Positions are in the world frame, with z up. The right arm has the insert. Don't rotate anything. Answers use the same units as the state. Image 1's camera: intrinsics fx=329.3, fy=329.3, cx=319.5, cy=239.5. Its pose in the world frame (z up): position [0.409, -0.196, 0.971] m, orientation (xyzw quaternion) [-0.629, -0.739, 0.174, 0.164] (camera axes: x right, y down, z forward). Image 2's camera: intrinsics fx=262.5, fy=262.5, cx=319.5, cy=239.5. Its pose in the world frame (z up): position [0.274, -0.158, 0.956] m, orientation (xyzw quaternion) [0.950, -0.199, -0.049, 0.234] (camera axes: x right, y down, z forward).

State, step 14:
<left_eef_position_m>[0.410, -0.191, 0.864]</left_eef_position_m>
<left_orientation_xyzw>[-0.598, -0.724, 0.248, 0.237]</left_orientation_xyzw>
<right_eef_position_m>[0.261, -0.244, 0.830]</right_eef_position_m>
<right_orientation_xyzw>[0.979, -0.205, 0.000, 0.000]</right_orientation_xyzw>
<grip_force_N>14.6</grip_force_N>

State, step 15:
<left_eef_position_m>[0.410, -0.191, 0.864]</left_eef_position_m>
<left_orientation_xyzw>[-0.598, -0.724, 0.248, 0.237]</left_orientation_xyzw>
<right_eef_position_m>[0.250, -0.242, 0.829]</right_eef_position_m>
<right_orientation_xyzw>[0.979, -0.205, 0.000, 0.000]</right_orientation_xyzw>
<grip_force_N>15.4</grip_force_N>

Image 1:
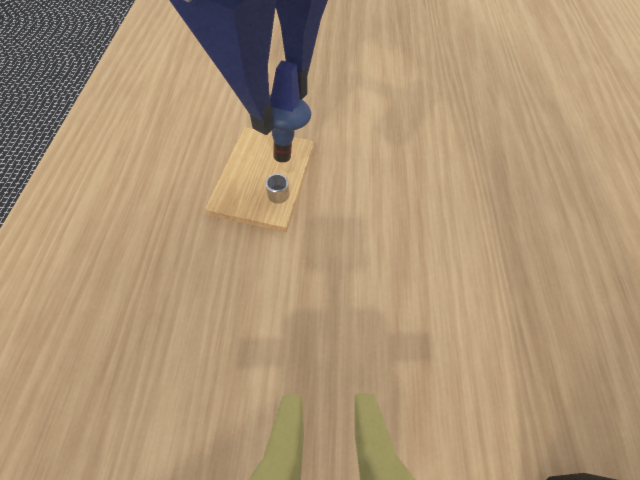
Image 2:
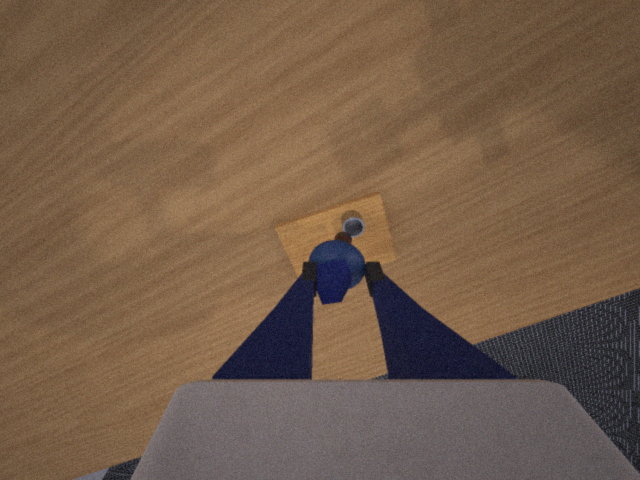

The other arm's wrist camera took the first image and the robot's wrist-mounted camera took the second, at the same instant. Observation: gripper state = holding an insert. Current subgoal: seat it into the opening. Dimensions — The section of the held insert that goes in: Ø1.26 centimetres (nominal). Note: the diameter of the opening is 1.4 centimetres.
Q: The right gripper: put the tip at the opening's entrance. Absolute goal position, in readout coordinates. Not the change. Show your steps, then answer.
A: Now at [0.250, -0.242, 0.829]
Move by [0.009, -0.004, -0.019]
x: 0.250 + 0.009 = 0.259
y: -0.242 - 0.004 = -0.246
z: 0.829 - 0.019 = 0.810
Answer: [0.259, -0.246, 0.810]
